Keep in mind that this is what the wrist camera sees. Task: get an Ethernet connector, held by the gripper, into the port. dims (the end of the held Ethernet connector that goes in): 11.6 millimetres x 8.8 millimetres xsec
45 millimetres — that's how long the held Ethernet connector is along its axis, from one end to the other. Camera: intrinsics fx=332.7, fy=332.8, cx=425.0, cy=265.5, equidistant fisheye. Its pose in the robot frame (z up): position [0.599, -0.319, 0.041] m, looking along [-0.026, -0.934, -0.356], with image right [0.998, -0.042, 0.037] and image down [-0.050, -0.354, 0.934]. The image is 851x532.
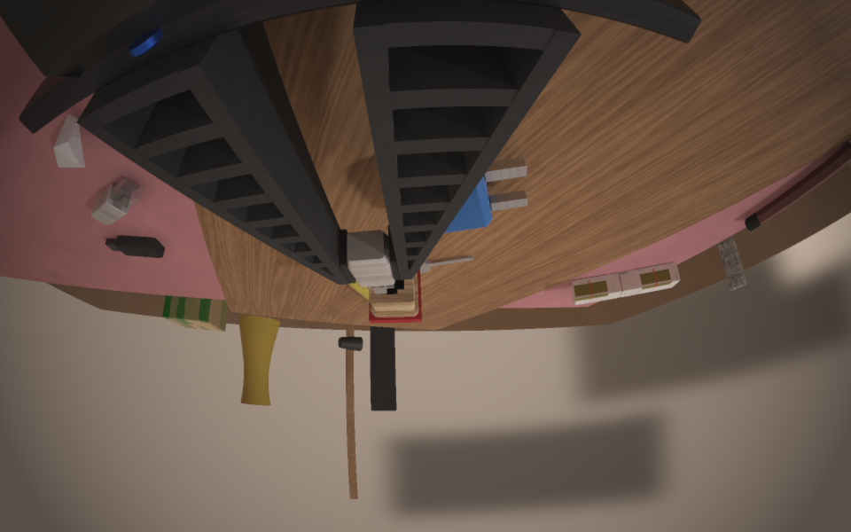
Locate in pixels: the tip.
(380, 281)
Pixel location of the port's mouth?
(391, 282)
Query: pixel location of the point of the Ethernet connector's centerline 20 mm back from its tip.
(375, 268)
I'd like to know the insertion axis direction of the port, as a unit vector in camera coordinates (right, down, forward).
[-0.01, 0.36, 0.93]
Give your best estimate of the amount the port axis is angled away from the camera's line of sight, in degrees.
18.7°
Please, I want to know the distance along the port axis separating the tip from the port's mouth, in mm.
14 mm
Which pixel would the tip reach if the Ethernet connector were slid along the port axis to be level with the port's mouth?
(384, 291)
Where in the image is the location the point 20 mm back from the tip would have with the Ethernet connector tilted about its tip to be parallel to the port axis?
(374, 265)
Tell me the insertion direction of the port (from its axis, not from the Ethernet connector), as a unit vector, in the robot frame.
[-0.05, -1.00, 0.00]
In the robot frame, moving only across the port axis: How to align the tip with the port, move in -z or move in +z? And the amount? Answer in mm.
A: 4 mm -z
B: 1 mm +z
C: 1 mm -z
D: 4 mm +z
A
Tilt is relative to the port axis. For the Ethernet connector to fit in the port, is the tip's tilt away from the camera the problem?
Yes
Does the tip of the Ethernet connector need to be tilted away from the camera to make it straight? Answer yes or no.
no
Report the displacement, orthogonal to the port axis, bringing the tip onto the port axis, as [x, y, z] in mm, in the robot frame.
[3.6, -0.2, -4.2]
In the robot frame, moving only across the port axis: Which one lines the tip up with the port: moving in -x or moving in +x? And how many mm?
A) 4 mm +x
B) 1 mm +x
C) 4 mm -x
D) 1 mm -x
A
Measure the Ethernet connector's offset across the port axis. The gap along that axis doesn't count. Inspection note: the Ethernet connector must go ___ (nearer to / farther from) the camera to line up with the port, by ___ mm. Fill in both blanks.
Farther from, 3 mm
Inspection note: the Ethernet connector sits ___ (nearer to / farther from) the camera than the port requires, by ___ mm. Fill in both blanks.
Nearer to, 3 mm
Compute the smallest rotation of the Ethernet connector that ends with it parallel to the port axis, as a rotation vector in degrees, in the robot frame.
[-3, 0, 0]
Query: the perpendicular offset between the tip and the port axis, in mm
6 mm
